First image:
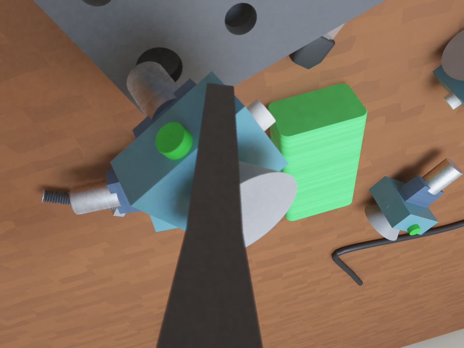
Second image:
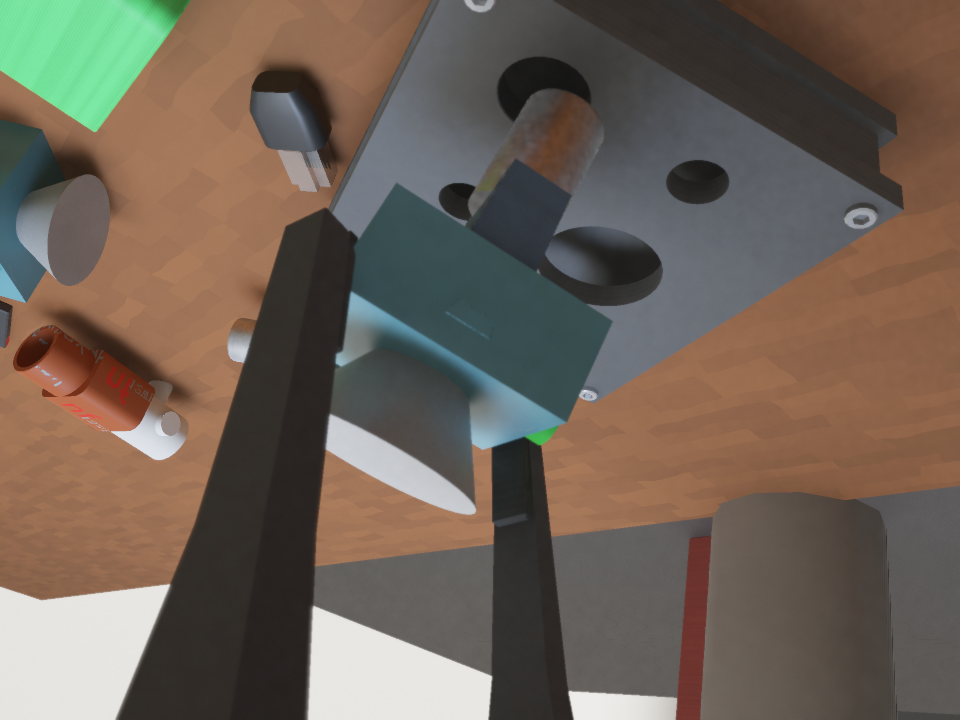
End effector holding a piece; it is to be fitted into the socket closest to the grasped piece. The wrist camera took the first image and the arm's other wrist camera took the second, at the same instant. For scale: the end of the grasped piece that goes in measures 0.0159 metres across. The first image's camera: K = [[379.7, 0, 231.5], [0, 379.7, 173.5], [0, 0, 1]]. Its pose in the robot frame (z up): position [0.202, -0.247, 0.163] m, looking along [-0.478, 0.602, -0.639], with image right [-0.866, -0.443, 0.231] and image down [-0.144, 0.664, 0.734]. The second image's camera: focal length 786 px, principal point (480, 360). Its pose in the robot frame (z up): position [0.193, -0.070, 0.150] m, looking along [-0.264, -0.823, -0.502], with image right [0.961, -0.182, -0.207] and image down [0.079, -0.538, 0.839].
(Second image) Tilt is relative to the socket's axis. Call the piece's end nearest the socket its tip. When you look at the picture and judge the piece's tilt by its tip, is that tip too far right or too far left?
The tip is too far right.

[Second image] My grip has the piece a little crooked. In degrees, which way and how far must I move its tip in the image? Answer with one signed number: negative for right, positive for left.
14°

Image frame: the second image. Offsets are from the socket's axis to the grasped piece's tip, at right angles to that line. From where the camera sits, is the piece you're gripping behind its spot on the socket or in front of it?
In front

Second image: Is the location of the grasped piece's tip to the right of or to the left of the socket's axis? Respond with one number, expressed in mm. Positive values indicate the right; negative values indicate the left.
5.1

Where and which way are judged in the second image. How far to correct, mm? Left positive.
5.1 mm

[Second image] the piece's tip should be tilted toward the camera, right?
no

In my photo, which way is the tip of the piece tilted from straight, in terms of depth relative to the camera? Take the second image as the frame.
Toward the camera

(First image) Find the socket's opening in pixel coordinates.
(159, 68)

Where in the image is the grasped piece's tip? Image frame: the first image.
(146, 79)

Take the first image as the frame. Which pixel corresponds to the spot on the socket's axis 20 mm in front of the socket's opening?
(165, 98)

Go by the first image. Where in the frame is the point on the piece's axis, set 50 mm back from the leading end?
(208, 166)

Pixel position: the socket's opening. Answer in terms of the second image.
(543, 97)

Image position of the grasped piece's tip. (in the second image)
(565, 119)

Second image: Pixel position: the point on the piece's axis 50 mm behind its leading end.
(440, 343)

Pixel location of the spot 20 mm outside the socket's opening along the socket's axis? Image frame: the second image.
(525, 171)

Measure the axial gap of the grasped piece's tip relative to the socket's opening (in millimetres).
8.1 mm

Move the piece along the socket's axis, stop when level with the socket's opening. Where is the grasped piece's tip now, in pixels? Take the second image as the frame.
(572, 90)

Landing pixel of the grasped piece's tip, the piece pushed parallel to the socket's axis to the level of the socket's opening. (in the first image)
(144, 67)
